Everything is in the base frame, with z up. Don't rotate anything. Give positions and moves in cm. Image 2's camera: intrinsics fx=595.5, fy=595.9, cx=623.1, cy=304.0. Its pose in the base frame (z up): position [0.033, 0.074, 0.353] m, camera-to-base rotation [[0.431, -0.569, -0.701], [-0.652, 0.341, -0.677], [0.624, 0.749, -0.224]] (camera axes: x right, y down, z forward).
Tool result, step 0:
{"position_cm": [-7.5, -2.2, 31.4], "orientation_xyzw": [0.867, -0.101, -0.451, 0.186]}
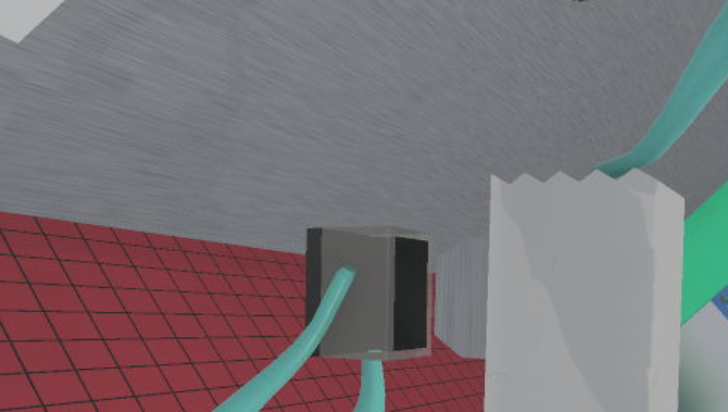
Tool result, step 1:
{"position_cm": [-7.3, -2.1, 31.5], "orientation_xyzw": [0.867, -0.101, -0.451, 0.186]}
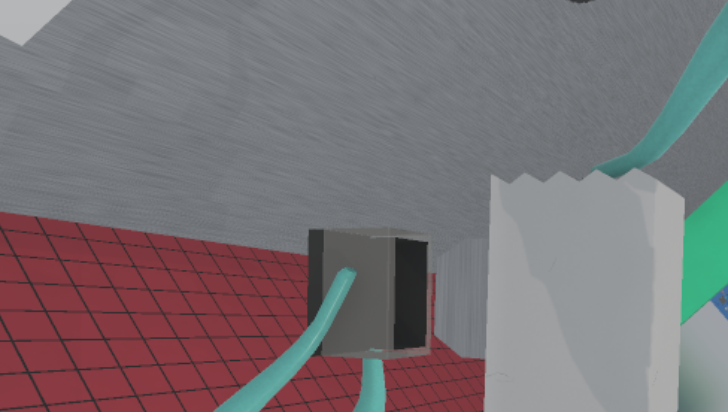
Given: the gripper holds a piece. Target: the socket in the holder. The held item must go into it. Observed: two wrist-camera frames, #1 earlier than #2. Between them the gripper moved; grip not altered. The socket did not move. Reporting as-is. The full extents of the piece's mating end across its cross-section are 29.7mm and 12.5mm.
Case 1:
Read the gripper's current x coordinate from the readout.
-7.3
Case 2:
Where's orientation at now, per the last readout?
[0.867, -0.101, -0.451, 0.186]
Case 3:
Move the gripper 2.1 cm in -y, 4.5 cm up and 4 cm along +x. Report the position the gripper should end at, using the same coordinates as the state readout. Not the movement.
[-3.3, -4.2, 36.0]
